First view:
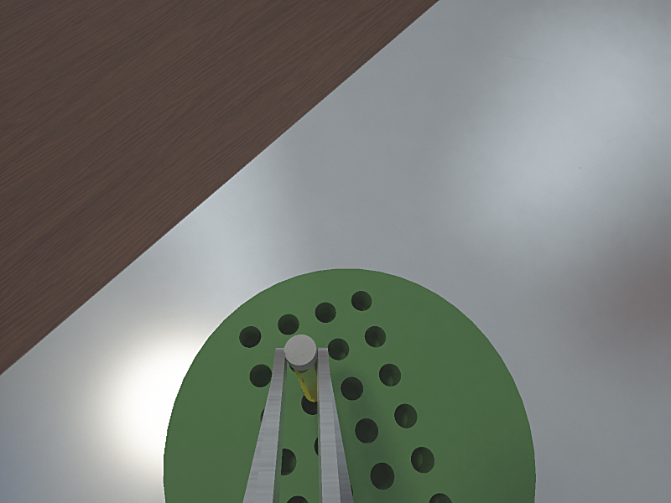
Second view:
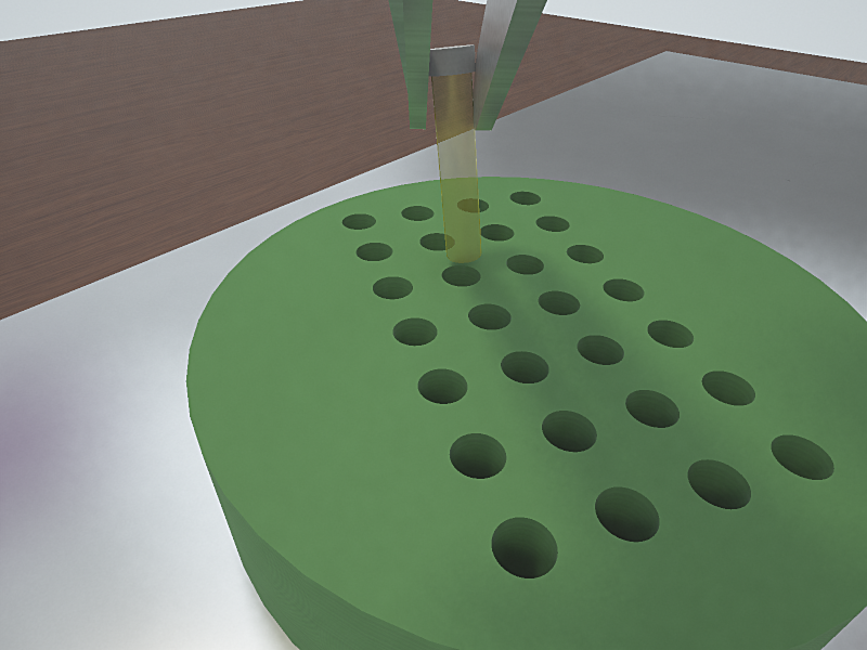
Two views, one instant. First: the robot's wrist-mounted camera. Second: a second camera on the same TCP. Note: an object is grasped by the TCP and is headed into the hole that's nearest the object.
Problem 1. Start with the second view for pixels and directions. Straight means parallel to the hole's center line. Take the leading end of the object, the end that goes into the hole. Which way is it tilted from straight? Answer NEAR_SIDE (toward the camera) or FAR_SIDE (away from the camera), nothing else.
NEAR_SIDE
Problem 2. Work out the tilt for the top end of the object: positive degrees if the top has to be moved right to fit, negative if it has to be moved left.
+7.1°
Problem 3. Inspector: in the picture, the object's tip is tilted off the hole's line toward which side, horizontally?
Right
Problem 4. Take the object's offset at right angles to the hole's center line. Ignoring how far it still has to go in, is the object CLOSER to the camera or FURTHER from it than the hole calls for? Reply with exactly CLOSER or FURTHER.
FURTHER
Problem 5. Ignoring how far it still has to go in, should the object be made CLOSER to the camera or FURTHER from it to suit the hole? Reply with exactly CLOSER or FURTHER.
CLOSER
